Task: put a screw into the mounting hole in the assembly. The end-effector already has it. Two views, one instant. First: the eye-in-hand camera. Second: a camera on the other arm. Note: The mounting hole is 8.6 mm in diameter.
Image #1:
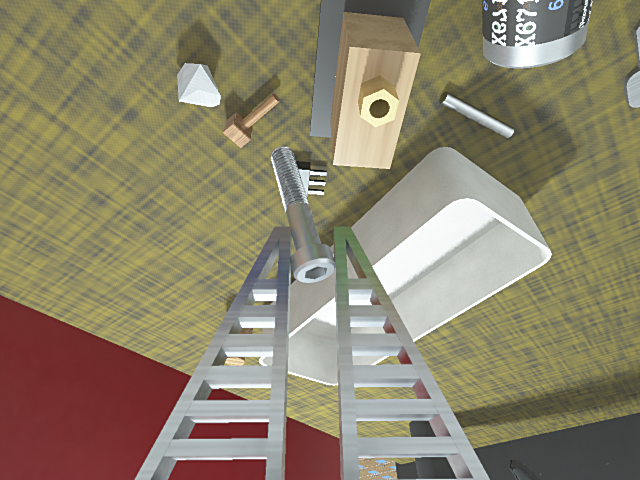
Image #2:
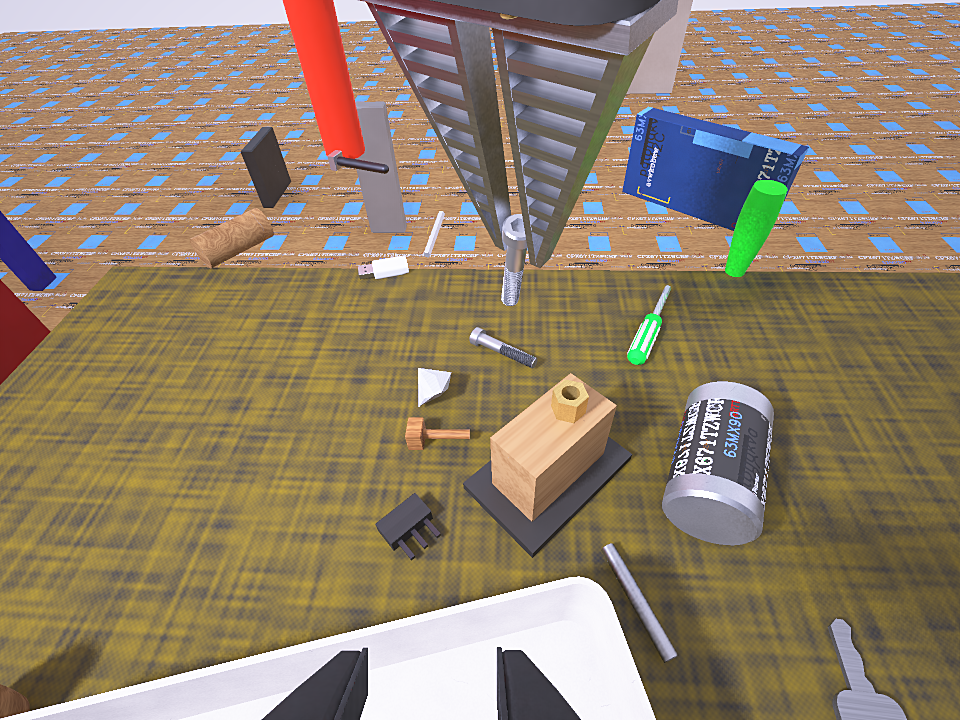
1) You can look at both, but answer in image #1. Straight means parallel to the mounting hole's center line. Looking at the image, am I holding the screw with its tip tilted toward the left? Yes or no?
Yes

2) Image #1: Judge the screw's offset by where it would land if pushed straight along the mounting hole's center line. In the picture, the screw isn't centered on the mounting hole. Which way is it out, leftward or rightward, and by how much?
Leftward, 38.0 mm

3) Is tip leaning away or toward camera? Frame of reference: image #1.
toward

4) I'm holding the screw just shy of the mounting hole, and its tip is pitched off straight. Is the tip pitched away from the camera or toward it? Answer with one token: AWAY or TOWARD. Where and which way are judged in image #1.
TOWARD

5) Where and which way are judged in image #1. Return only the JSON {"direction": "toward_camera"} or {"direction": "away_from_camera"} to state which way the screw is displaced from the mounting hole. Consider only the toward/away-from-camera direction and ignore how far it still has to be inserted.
{"direction": "toward_camera"}
